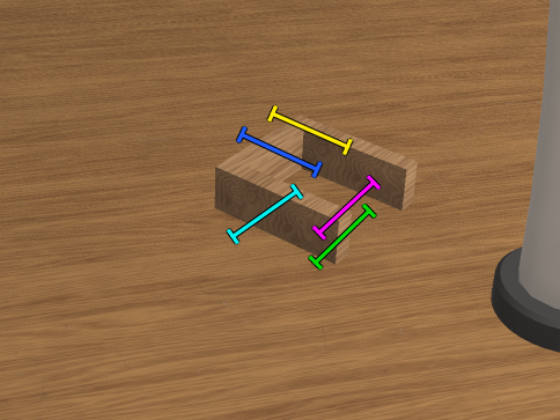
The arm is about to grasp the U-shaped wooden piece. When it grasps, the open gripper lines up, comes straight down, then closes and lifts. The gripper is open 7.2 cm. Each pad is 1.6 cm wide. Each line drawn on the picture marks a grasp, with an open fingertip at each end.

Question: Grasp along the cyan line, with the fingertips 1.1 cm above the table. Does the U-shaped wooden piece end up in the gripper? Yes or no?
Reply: Yes
